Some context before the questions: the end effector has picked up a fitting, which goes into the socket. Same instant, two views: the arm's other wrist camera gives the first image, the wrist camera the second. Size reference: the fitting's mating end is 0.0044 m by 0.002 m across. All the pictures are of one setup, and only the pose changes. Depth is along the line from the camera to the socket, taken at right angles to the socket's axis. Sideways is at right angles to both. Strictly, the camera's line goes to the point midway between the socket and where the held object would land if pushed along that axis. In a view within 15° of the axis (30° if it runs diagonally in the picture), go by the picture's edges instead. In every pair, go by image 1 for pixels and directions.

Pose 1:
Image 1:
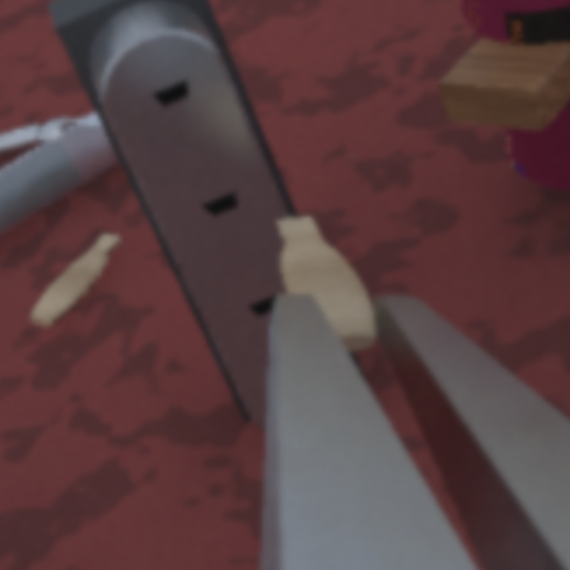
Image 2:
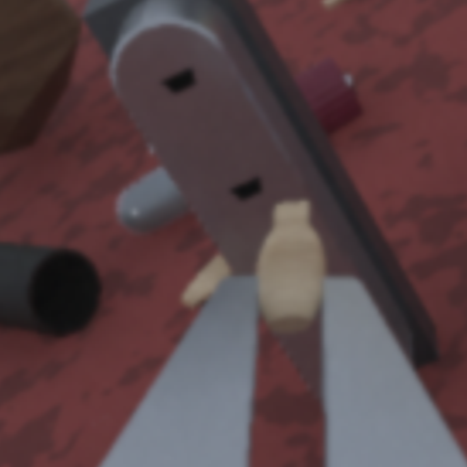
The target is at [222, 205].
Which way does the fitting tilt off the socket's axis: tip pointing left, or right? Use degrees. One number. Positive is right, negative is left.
0

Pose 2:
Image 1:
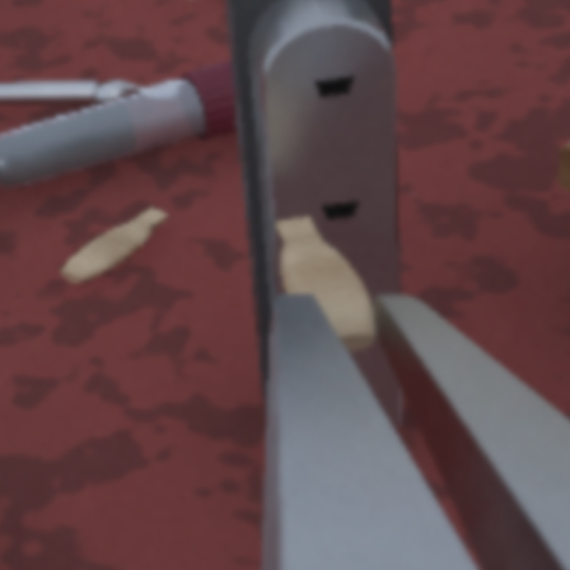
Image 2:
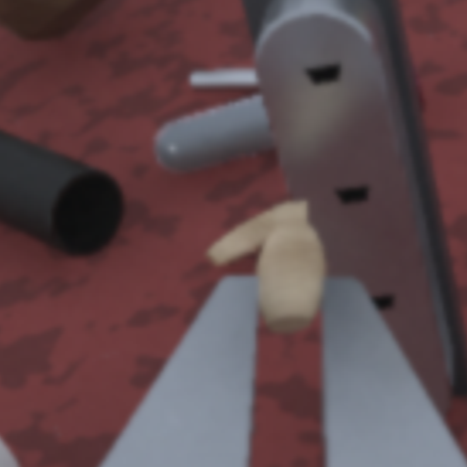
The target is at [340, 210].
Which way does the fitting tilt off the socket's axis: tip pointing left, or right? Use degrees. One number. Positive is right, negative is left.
-6
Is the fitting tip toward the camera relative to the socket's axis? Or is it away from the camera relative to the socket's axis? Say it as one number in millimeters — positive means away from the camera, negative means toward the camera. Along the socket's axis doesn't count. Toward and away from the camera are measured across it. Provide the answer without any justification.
-5.0

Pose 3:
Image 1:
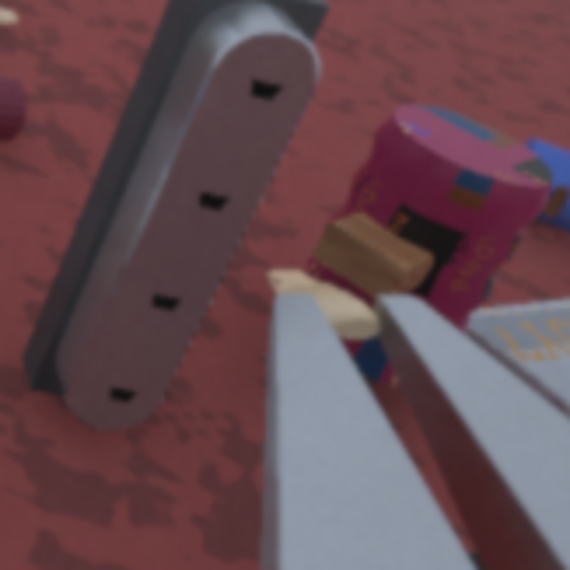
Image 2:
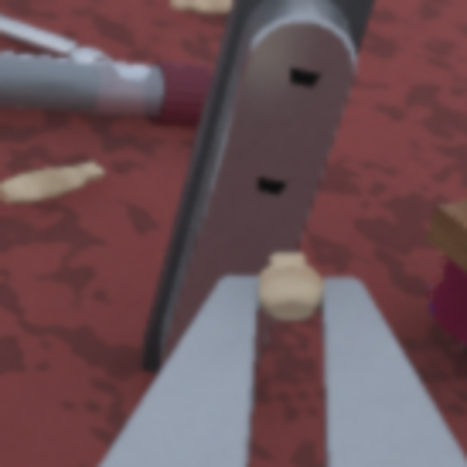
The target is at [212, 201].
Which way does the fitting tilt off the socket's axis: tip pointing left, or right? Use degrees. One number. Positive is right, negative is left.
-9
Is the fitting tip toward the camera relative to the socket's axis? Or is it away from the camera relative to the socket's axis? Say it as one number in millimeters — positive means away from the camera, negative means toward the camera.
-2.7

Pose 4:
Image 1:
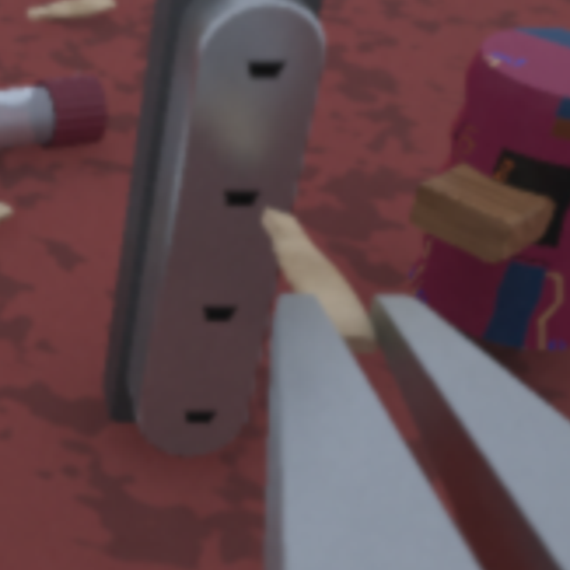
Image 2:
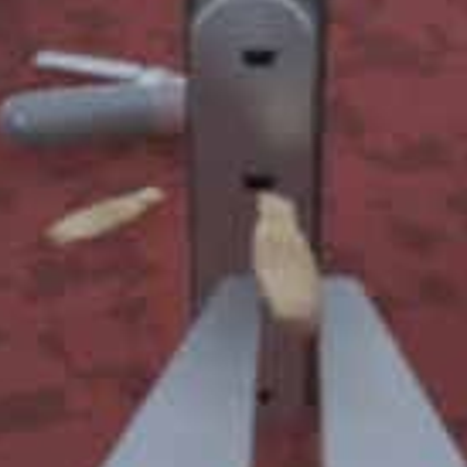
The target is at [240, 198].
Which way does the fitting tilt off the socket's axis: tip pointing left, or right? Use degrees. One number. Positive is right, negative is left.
-5
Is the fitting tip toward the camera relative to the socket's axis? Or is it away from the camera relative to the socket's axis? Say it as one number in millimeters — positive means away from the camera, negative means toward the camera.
-0.4

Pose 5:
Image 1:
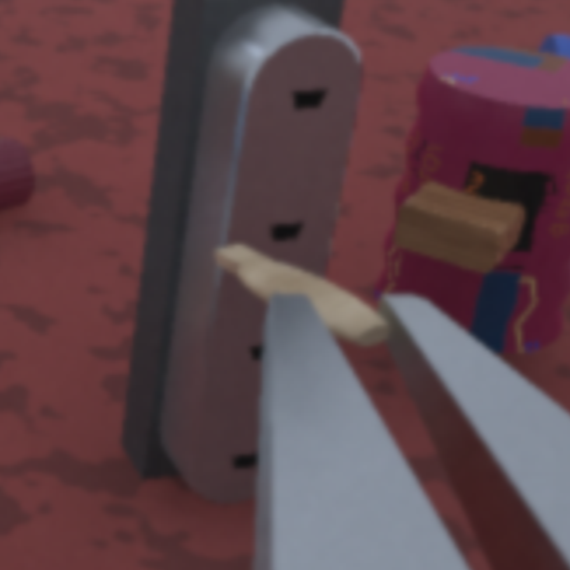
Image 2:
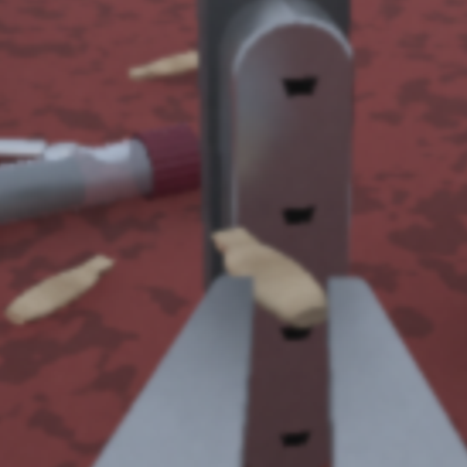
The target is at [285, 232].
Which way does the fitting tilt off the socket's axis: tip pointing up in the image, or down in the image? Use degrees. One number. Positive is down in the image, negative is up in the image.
13
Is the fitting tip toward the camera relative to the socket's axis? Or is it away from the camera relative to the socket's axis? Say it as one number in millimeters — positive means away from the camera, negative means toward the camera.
-7.7
